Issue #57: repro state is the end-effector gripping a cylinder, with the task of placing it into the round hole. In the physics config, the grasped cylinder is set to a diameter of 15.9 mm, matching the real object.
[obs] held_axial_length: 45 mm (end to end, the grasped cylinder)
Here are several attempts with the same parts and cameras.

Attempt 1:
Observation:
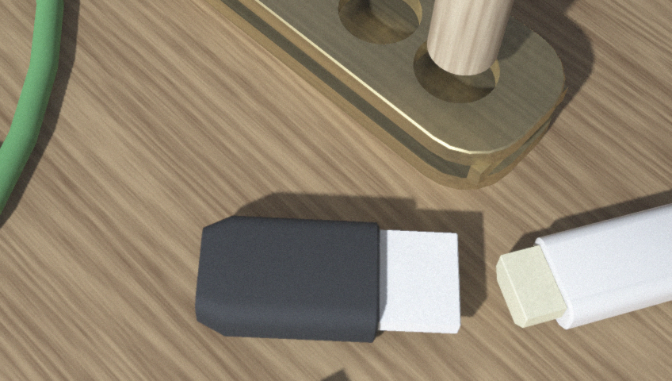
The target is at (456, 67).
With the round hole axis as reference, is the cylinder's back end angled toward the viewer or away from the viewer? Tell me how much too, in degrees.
0°
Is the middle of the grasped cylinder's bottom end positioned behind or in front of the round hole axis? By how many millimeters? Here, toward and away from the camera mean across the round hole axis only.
1.9 mm in front
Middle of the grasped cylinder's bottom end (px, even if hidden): (461, 51)

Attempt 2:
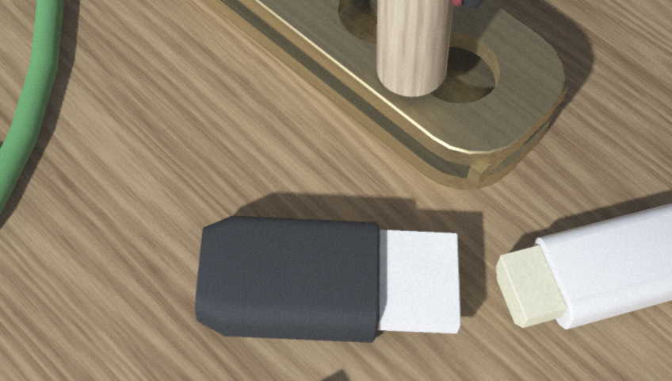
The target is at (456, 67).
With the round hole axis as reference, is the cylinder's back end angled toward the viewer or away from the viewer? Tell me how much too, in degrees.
0°
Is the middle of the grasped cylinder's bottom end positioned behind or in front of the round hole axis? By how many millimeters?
4.9 mm in front
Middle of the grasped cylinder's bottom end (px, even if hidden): (411, 73)

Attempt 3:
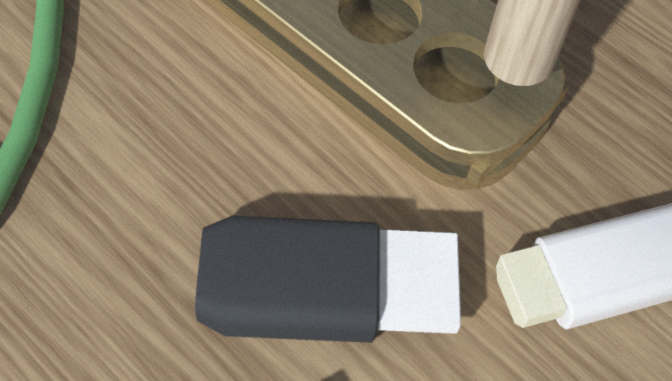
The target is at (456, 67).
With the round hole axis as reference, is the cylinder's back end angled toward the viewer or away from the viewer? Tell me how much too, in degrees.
0°
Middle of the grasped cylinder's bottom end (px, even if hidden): (517, 62)

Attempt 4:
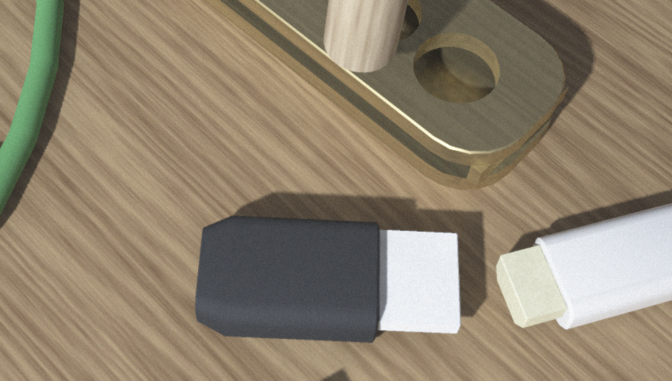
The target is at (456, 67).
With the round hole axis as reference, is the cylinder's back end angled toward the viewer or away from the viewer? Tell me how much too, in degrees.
1° toward
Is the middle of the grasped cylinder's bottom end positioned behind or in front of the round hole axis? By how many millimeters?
8.8 mm in front
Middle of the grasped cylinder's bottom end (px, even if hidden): (359, 47)

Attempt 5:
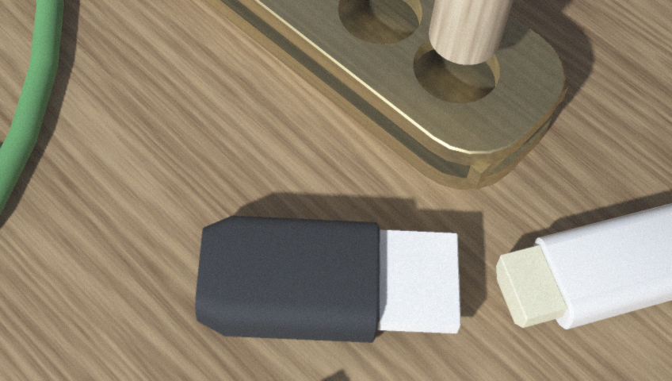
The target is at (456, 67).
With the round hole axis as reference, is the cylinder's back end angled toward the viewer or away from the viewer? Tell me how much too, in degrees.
0°
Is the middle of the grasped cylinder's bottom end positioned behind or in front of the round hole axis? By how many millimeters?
0.0 mm
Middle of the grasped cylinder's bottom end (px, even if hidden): (463, 41)

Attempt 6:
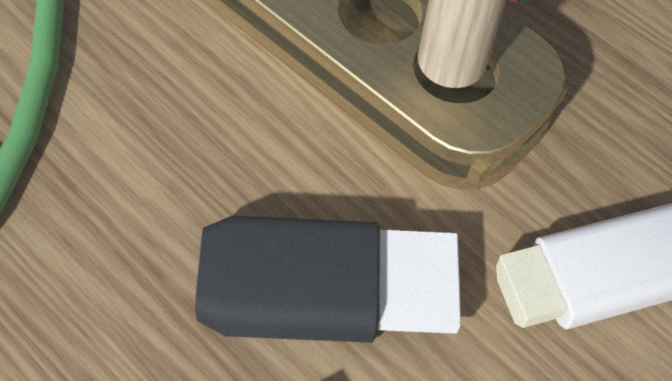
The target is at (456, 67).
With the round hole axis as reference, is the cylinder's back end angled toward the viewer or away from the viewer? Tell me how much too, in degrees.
0°
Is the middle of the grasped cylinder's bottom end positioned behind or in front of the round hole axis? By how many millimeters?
0.0 mm
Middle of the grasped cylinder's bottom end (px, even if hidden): (451, 64)
